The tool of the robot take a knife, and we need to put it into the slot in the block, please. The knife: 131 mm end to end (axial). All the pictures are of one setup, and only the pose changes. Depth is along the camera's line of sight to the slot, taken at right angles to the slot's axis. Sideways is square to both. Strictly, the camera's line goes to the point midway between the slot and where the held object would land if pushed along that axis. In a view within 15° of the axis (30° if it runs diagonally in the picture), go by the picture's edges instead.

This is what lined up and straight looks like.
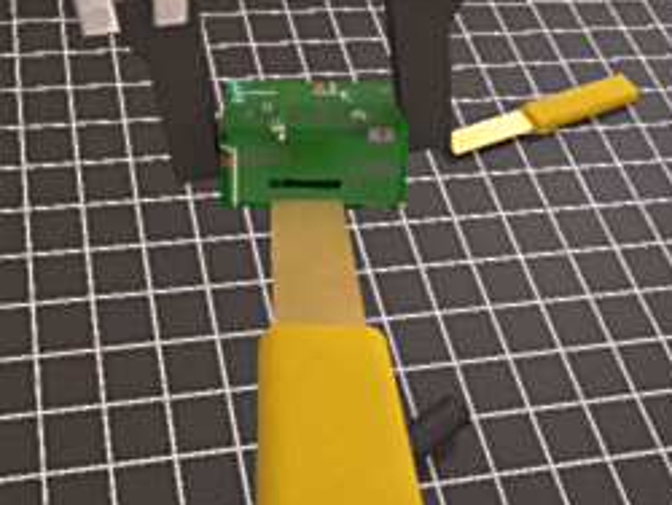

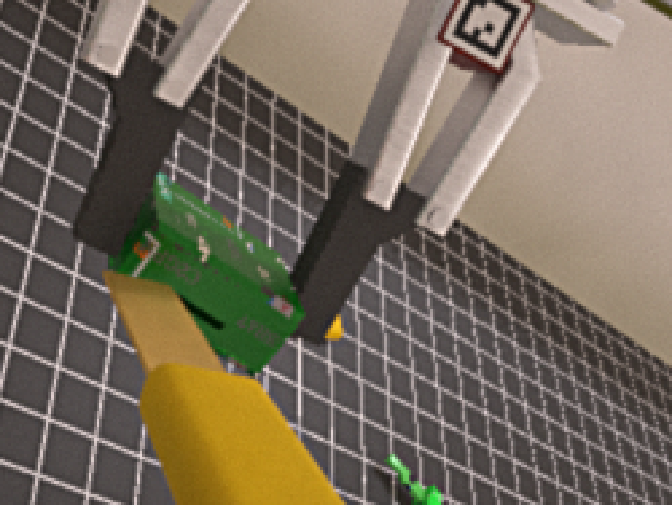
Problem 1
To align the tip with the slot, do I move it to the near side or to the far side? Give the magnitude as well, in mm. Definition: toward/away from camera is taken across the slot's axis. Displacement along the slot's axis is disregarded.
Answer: 10 mm to the far side

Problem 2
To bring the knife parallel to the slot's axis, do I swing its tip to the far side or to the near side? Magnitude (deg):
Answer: 4° to the near side

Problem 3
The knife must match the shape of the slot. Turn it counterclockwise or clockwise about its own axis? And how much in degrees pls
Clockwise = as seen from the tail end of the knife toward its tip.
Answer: 18° clockwise

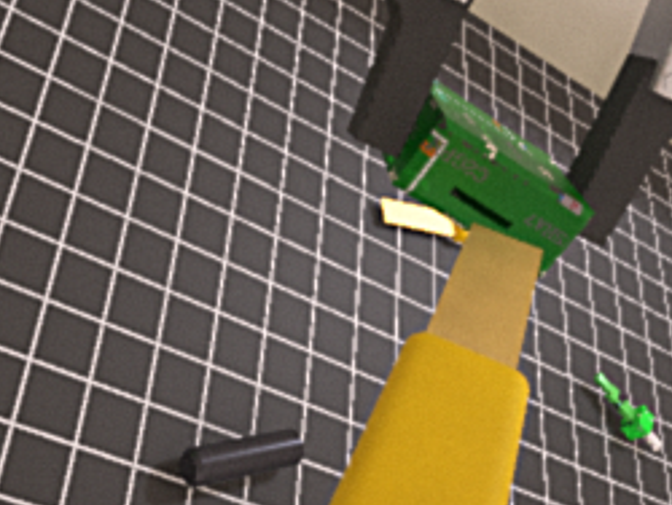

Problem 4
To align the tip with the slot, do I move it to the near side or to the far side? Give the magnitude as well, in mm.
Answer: 3 mm to the near side

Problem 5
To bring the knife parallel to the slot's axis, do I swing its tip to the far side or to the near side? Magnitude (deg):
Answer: 12° to the near side

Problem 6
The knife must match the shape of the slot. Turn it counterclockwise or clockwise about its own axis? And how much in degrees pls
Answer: 18° clockwise

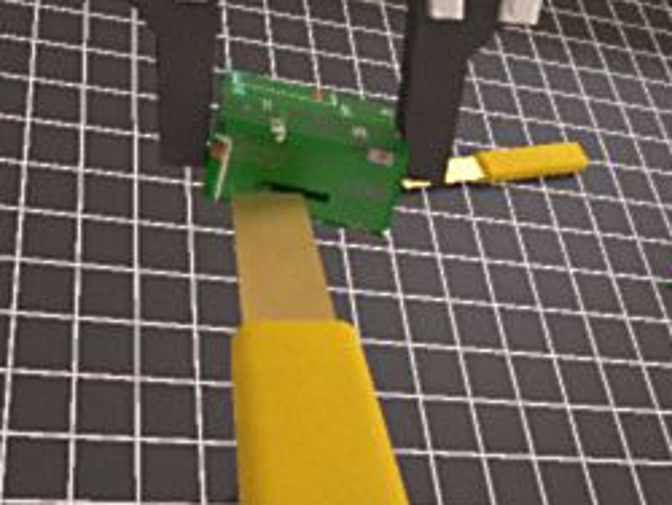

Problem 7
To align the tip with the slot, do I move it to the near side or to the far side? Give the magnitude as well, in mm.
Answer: 0 mm

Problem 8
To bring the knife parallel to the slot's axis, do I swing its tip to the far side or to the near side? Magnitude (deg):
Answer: 1° to the far side

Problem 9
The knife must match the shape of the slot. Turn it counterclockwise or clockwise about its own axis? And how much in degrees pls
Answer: 12° clockwise

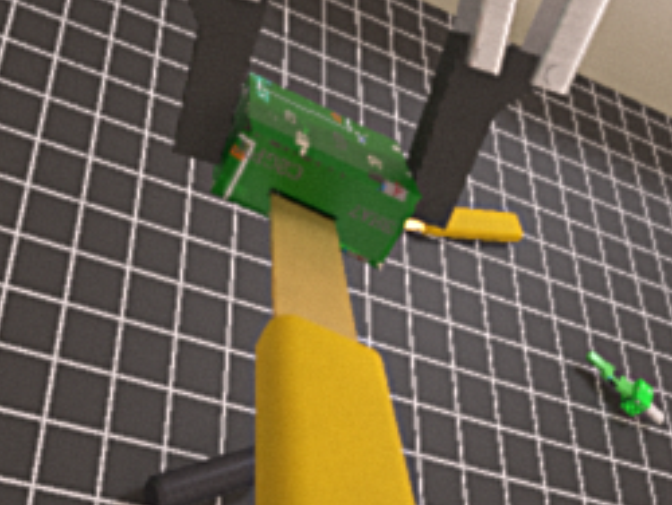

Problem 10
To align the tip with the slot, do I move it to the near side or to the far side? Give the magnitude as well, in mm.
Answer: 0 mm

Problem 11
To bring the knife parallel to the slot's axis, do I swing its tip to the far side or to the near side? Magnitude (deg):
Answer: 0°

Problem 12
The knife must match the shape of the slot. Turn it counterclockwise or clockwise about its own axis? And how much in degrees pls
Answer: 0°
